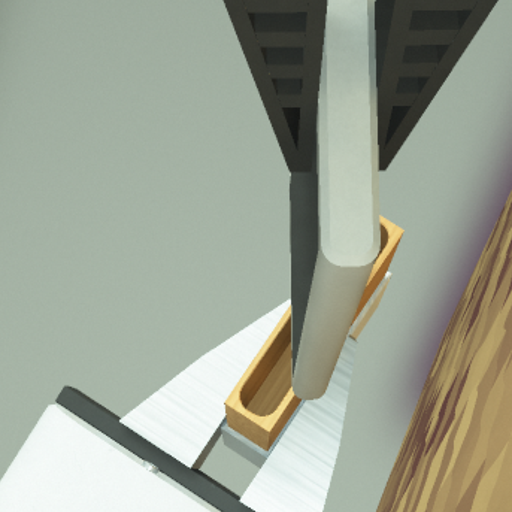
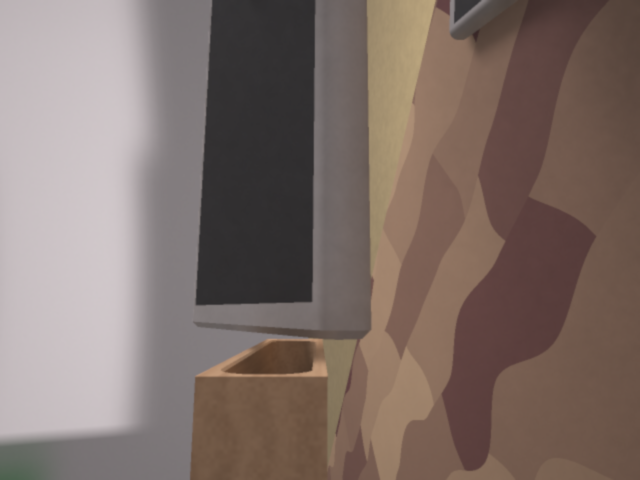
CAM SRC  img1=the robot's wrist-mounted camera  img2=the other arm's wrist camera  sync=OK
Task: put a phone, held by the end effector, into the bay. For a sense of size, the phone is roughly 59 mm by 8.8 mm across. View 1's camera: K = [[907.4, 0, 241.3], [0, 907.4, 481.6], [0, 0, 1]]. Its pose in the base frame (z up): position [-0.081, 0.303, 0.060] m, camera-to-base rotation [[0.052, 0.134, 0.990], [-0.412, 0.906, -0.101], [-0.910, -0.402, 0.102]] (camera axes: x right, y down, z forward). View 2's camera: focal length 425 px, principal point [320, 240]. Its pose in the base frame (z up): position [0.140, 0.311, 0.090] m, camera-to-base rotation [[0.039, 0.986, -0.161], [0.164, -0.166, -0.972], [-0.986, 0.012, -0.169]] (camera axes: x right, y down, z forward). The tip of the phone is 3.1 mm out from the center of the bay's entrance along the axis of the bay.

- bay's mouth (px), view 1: [315, 315]
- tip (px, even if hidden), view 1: [307, 287]
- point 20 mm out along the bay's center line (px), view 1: [320, 290]
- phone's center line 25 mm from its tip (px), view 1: [314, 252]
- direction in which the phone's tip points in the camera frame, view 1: [0.01, 0.11, 0.99]
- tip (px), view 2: [259, 331]
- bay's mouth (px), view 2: [285, 350]
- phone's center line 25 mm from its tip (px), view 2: [263, 203]
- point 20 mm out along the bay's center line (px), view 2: [286, 240]
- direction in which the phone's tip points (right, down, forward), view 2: [-0.01, 0.99, -0.17]
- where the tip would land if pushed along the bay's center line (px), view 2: [258, 348]
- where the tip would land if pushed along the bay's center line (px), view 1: [306, 291]
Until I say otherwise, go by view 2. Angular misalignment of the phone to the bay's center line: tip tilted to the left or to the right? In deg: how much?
0°
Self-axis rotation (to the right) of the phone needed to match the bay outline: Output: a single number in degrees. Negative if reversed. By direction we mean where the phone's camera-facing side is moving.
-34
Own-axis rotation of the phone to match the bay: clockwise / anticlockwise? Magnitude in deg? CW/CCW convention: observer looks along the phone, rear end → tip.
34° clockwise
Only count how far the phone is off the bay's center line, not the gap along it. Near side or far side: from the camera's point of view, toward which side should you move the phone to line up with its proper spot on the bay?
Near side
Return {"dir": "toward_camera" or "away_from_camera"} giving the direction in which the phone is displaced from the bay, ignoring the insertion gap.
{"dir": "away_from_camera"}
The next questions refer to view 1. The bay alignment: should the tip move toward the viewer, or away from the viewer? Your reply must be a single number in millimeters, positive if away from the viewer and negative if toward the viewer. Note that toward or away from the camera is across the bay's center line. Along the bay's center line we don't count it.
-6
